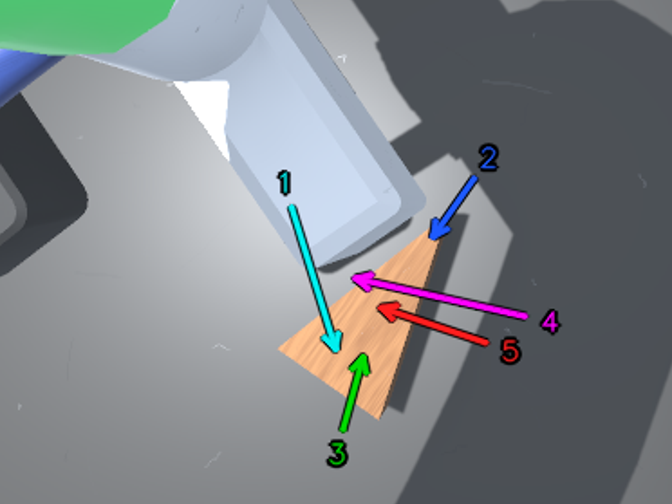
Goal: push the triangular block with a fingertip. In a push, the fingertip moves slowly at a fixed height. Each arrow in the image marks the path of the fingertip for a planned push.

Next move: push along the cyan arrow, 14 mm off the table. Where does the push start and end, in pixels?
From [291, 207] to [335, 349]

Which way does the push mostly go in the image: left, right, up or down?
down

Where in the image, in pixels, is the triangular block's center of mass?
[372, 323]

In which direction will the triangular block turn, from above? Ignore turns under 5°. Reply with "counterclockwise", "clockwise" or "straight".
counterclockwise
